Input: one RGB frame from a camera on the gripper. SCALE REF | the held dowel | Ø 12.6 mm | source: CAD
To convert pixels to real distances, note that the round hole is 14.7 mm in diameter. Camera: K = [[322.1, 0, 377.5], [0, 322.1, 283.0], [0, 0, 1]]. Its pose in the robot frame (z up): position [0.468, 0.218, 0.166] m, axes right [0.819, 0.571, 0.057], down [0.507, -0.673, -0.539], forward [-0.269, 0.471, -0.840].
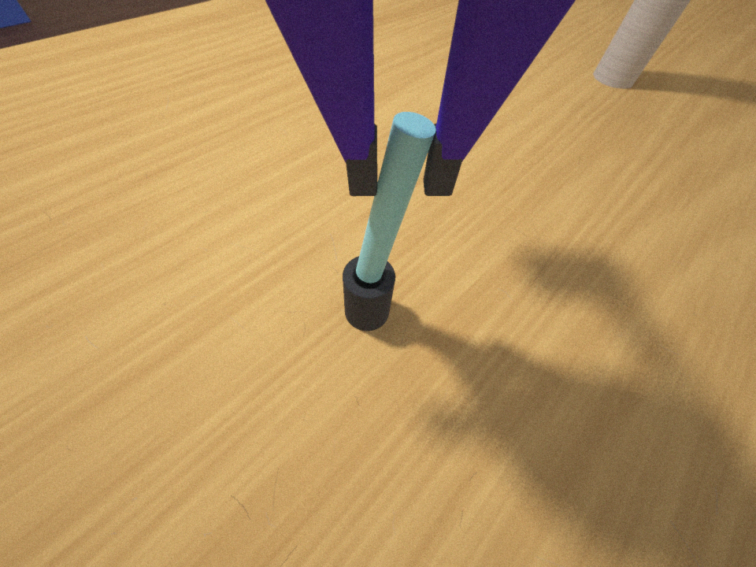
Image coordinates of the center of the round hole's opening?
(369, 275)
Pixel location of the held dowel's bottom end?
(369, 271)
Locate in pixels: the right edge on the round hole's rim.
(384, 276)
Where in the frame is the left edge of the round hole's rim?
(354, 274)
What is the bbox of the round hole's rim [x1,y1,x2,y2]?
[354, 262, 384, 287]
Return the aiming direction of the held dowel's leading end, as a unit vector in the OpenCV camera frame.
[-0.20, 0.53, 0.82]
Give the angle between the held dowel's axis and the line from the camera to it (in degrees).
36 degrees
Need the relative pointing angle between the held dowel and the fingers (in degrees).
14 degrees
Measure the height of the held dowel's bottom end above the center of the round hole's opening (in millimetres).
2.6 mm
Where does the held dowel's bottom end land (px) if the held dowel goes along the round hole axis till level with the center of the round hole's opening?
(368, 274)
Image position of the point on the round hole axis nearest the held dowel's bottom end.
(369, 272)
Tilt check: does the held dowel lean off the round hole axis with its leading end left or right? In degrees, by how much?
left, 8 degrees
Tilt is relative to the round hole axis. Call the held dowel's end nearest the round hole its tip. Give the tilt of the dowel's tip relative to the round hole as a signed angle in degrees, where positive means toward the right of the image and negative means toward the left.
-8°
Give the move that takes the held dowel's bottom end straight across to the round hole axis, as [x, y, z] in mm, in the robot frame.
[0.2, -0.1, 0.0]
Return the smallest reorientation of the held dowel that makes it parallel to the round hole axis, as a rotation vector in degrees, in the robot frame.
[5, -7, 0]
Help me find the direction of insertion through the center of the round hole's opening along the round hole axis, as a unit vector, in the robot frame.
[0.00, 0.00, -1.00]
